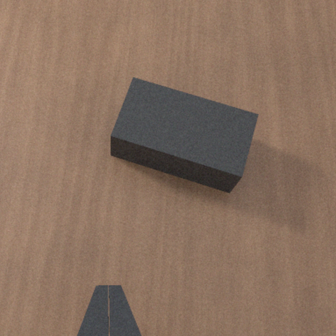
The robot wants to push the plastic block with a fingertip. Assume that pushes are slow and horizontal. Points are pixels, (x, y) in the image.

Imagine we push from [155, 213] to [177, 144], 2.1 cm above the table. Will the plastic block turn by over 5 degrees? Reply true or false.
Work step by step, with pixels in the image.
In the image, it goes mostly up.
The center of mass is at [181, 135]. Projected to the push's height, it's at [183, 130].
The push's line passes through the center of mass.
Pushing up, through the center of mass, slides it with almost no turn.
Answer: false
